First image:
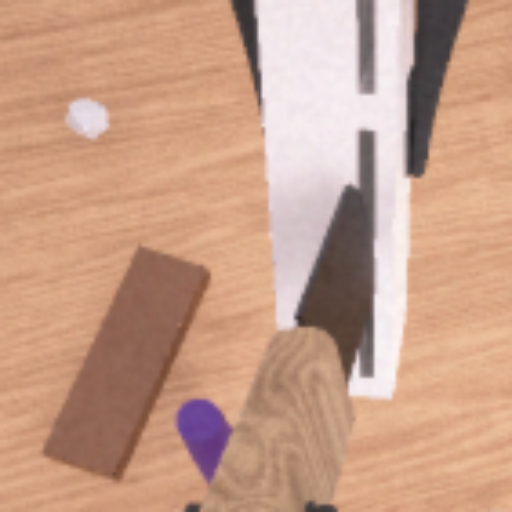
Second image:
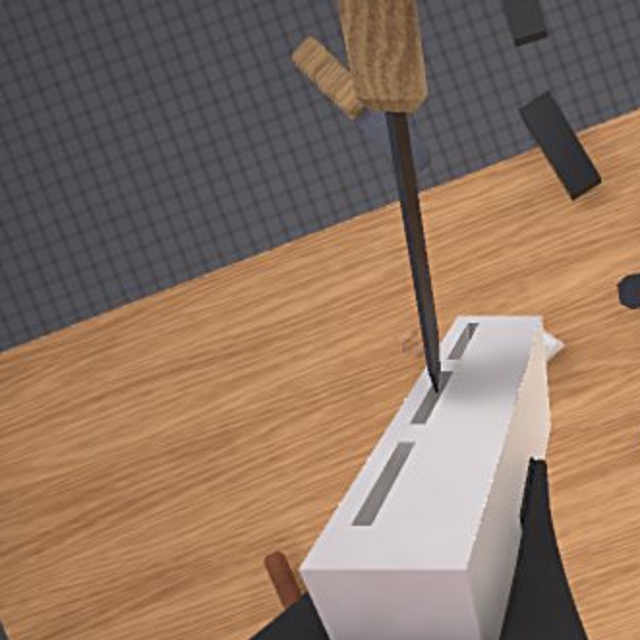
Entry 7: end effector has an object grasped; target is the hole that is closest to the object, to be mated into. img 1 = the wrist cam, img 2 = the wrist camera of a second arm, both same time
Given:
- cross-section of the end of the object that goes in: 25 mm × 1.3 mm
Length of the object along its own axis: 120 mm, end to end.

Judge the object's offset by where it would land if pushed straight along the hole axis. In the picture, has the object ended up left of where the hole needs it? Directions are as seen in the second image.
No

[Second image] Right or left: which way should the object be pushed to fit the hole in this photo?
It should be pushed to the left.

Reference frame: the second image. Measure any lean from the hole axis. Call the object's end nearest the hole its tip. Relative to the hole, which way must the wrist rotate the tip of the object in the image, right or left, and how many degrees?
Right, 2.2 degrees

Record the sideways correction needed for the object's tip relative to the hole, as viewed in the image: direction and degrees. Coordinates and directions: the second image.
Right, 2.2°

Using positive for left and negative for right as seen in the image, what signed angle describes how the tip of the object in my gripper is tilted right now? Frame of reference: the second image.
2.2°

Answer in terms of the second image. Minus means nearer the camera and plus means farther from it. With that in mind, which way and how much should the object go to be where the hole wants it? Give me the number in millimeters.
-6 mm

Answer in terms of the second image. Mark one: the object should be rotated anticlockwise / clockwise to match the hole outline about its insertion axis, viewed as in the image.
clockwise
